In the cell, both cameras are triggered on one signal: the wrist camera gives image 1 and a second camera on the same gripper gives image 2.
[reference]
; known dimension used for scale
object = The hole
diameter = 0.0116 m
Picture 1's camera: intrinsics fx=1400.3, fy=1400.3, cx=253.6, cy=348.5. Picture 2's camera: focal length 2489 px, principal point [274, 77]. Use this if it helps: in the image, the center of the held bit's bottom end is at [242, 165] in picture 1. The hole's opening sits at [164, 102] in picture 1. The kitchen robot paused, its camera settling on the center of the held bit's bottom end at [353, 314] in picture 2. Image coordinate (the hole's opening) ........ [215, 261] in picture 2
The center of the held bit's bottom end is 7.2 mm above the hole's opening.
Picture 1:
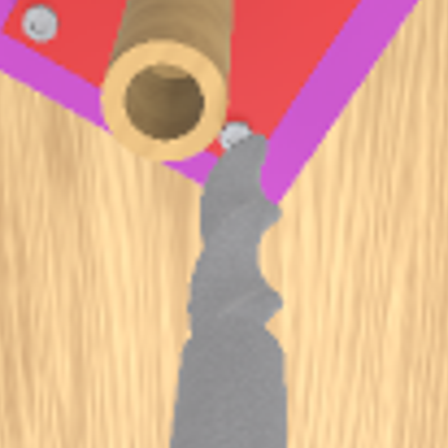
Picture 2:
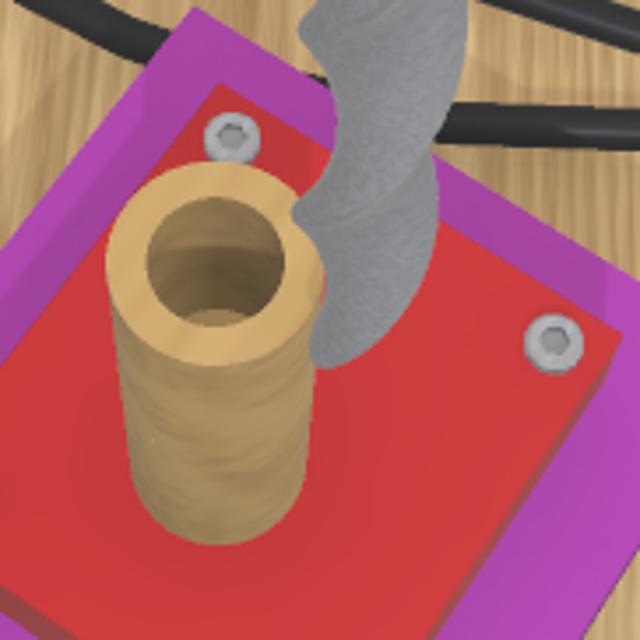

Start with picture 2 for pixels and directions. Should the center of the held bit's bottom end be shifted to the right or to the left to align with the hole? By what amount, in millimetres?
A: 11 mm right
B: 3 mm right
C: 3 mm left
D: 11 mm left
D
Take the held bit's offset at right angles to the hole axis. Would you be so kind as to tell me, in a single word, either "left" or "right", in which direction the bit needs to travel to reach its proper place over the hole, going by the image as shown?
left
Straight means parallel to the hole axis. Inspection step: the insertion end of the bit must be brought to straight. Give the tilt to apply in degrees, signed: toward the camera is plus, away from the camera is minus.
-3°
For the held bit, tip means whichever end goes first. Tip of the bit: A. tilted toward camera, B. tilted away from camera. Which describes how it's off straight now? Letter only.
A
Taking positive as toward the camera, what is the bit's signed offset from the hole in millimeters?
+7 mm
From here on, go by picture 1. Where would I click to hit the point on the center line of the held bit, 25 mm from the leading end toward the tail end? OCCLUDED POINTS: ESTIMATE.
[239, 232]
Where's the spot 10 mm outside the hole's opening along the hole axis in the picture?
[159, 127]
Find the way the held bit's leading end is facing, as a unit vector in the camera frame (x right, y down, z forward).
[0.01, -0.45, 0.89]
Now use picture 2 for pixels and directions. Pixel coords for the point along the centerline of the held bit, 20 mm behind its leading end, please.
[364, 206]
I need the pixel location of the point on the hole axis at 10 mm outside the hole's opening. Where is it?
[214, 215]
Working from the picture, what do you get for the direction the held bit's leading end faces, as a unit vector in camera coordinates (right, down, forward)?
[-0.01, 0.47, 0.88]
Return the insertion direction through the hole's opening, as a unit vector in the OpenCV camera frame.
[-0.02, 0.43, 0.90]
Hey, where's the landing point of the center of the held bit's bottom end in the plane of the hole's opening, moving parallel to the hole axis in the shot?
[349, 344]
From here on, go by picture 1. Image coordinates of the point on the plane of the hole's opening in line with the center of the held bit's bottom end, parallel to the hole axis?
[243, 146]
